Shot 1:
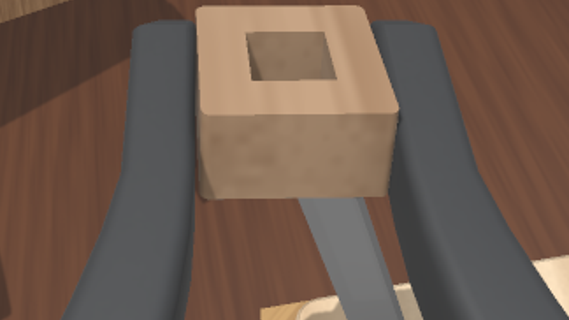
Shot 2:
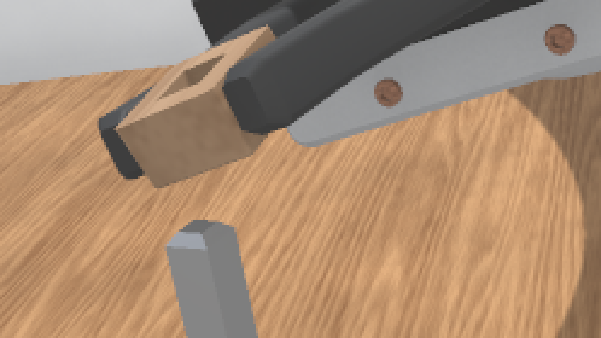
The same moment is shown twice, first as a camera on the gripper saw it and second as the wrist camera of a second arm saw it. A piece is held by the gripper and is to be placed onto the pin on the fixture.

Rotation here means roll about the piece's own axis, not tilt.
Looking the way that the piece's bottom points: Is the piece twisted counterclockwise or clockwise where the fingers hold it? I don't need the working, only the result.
Counterclockwise
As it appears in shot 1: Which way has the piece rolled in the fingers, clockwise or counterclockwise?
Counterclockwise
